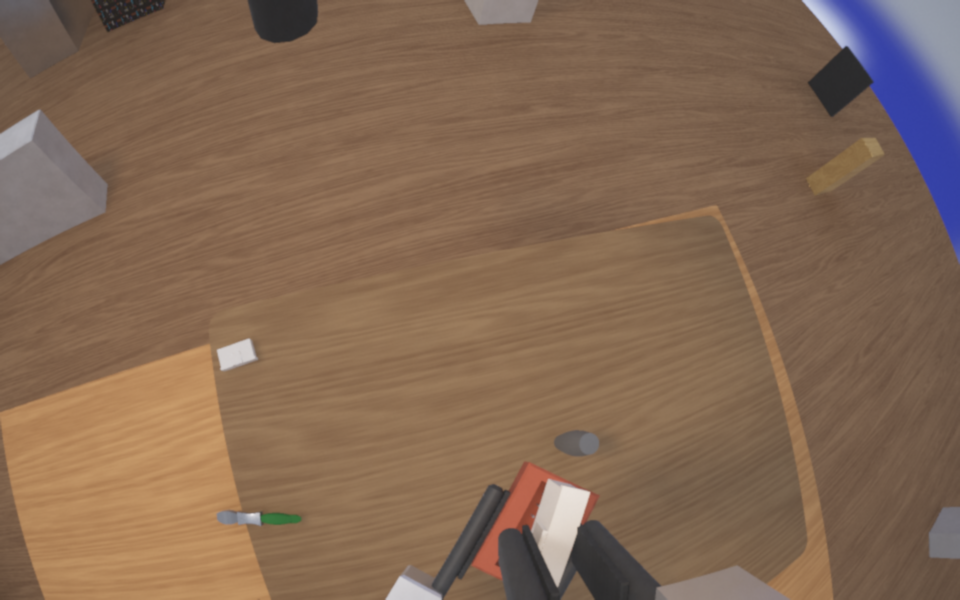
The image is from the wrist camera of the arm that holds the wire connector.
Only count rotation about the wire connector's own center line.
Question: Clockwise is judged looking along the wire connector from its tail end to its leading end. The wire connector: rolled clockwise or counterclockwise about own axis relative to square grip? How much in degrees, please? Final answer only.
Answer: 19.0° clockwise
